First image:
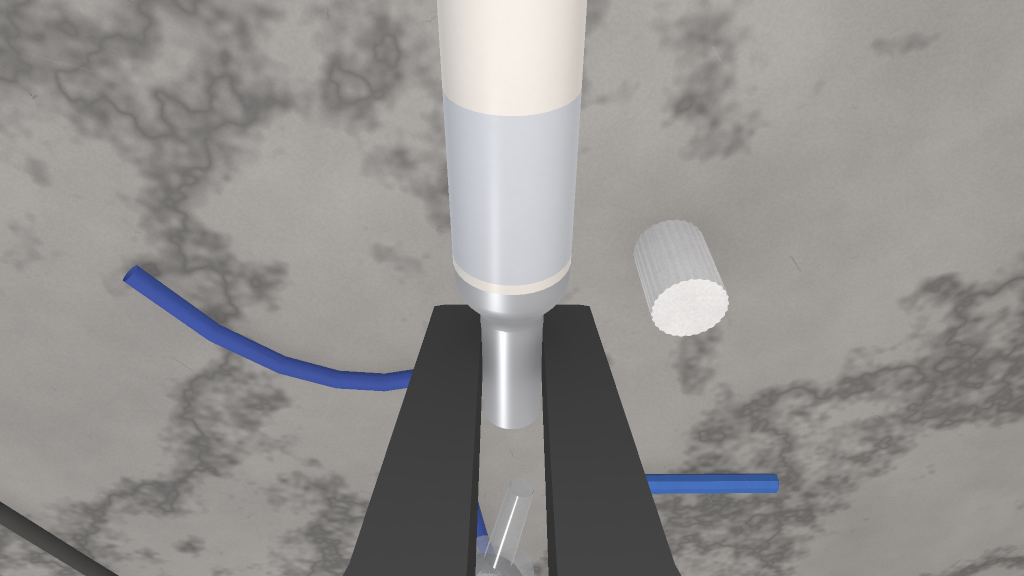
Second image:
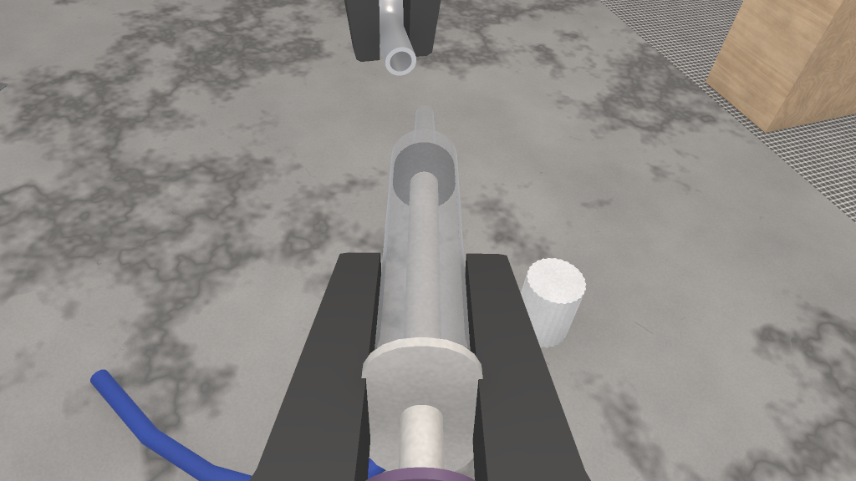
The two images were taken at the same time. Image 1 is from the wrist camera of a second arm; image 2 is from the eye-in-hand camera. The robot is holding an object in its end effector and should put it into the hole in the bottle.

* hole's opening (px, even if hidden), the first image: (511, 407)
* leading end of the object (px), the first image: (521, 487)
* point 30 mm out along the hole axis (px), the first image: (511, 518)
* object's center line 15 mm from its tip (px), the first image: (503, 543)
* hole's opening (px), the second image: (400, 61)
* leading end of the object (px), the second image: (424, 113)
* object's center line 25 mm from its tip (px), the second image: (424, 165)
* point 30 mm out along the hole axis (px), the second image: (423, 124)
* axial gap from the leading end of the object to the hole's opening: 23 mm
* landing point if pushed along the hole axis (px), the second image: (406, 66)
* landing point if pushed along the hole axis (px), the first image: (523, 399)
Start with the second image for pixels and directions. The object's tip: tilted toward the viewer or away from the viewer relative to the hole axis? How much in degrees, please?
away, 11°
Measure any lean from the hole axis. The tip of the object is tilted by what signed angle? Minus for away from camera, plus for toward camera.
-11°
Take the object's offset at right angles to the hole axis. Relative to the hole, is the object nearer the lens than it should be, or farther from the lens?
Farther
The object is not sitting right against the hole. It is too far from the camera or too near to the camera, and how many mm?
Too far from the camera, by 2 mm.
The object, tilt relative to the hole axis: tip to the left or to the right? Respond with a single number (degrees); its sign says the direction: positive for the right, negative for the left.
10
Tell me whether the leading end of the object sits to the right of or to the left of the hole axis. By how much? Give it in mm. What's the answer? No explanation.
right, 1 mm
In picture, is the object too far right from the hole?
Yes
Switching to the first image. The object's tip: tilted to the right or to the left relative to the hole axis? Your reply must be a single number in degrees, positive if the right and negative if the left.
13
